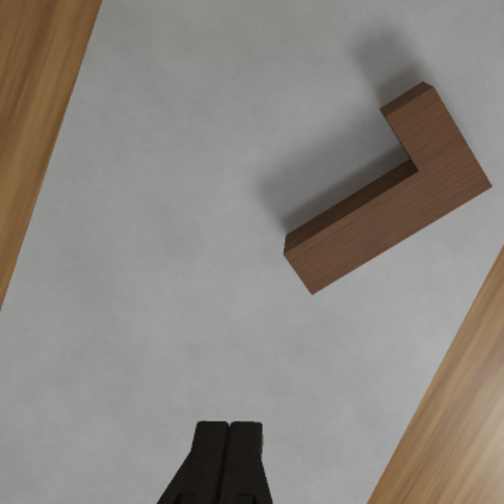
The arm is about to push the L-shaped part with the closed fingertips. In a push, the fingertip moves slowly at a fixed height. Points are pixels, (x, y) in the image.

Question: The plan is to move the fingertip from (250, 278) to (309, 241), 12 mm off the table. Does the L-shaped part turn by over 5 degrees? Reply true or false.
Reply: false
